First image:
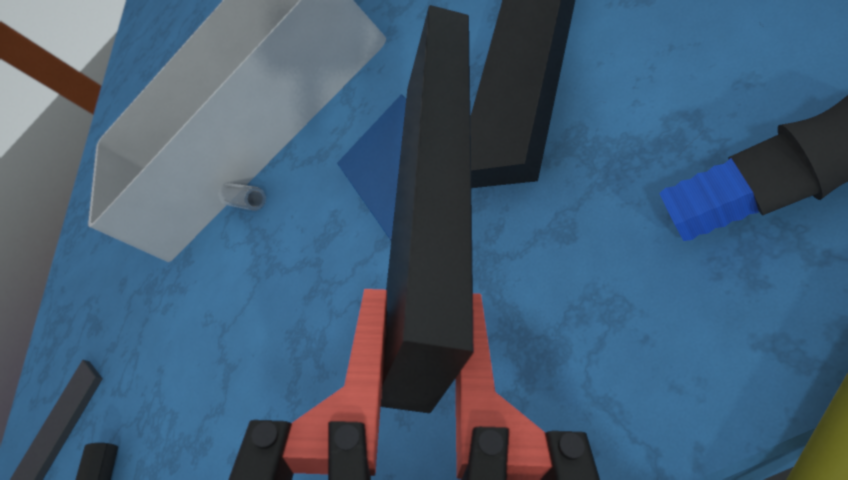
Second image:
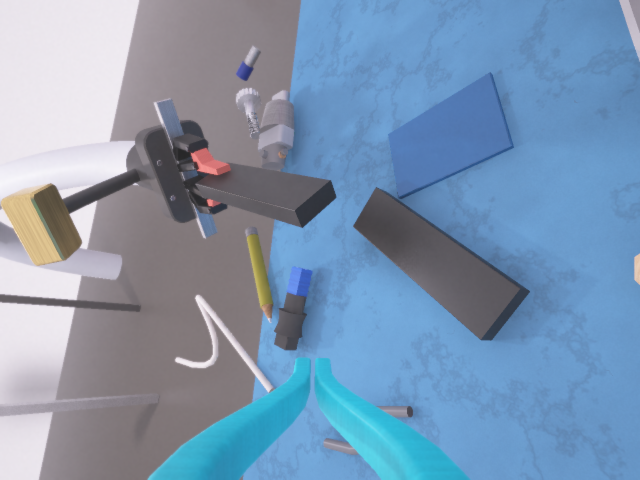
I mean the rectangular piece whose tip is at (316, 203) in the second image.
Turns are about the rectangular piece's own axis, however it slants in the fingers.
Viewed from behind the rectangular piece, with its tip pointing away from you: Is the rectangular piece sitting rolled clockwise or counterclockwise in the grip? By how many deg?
clockwise, 11.3°
